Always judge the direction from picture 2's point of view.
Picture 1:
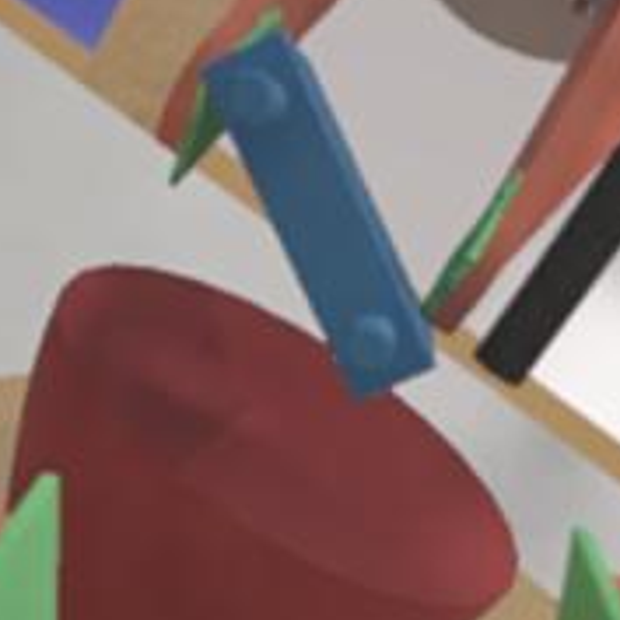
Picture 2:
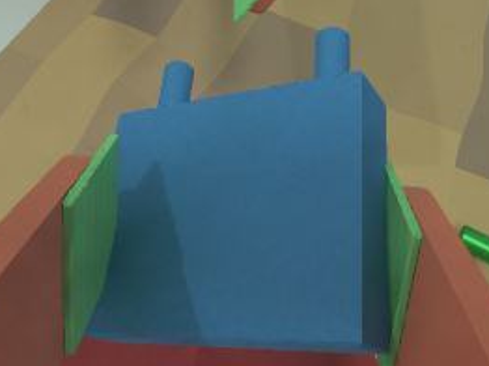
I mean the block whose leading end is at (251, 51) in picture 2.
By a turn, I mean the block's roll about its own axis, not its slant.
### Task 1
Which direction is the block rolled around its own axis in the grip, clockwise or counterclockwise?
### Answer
counterclockwise
